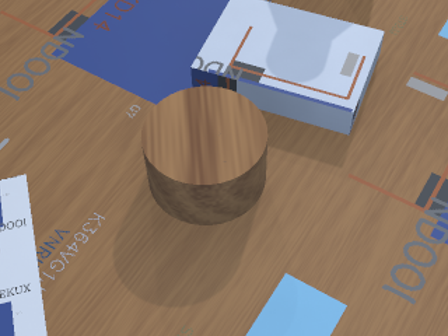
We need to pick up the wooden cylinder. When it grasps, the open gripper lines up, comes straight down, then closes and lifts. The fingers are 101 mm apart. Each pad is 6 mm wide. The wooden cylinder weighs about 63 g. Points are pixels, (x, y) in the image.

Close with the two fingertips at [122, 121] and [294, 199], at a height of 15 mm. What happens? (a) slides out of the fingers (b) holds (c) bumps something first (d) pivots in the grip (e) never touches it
b
